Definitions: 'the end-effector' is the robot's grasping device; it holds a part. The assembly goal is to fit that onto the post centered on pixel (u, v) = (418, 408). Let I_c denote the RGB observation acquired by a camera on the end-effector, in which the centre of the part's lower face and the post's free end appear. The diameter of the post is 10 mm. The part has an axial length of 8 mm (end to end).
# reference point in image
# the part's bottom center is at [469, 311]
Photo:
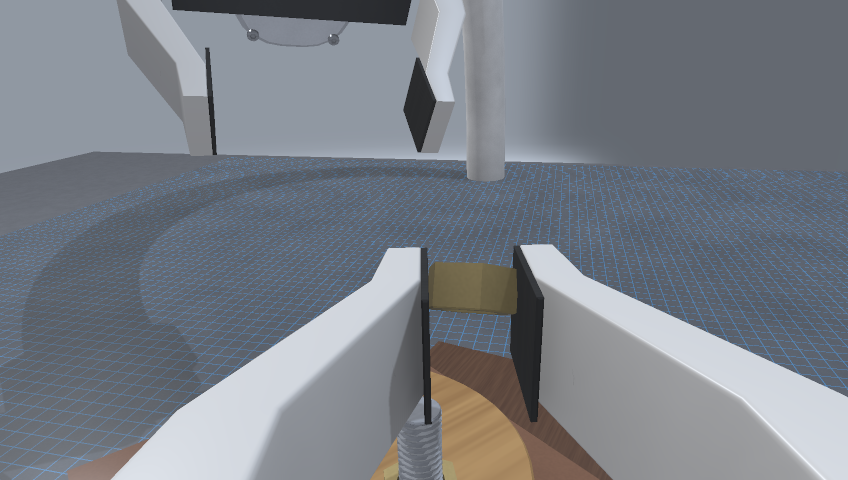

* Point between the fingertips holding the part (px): [470, 300]
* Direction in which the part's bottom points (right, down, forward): [-0.07, 0.98, -0.16]
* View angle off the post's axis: 54°
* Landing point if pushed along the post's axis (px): [469, 412]
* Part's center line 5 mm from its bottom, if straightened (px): [469, 288]

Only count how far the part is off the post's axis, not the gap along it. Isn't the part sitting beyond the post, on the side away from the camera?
No

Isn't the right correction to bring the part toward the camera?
No

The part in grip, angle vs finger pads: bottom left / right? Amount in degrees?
5° left

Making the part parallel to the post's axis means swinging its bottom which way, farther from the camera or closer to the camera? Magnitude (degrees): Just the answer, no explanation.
29° farther

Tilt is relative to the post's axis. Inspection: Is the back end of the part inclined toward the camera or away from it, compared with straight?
The back end is inclined 29° away from the camera.

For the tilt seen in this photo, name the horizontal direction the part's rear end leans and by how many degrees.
Right, 5°
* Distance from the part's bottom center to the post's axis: 11 mm
